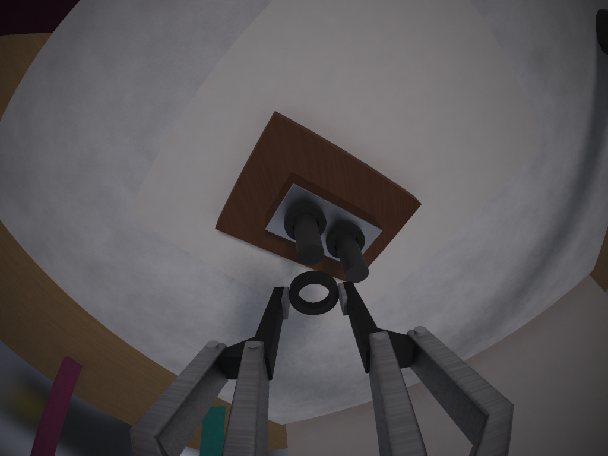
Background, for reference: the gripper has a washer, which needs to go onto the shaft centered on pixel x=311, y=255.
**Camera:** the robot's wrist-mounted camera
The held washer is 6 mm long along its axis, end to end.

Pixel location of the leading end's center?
(313, 290)
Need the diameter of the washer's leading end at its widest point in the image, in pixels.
49 px
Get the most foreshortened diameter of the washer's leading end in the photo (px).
38 px
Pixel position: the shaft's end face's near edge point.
(309, 244)
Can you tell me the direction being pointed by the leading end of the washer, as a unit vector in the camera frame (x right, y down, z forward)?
[-0.01, -0.41, 0.91]
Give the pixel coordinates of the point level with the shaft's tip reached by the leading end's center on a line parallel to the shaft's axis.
(311, 277)
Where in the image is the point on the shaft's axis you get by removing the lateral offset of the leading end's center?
(313, 268)
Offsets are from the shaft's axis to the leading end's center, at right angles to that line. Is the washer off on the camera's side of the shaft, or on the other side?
the other side
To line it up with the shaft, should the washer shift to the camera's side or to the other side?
the camera's side
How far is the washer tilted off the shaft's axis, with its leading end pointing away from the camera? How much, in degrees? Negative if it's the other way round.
9
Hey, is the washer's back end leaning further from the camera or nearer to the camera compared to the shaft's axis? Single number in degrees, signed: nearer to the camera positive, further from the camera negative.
9
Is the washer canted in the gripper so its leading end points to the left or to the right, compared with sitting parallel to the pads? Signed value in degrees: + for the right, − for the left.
0
